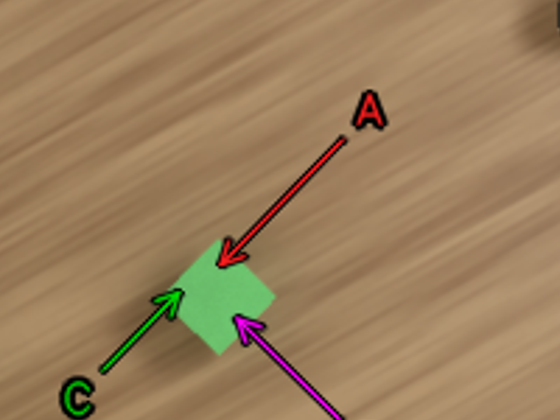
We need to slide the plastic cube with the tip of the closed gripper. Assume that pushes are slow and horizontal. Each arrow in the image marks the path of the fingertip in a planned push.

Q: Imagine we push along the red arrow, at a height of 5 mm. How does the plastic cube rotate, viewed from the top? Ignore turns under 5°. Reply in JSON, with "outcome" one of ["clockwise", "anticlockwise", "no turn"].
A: {"outcome": "anticlockwise"}
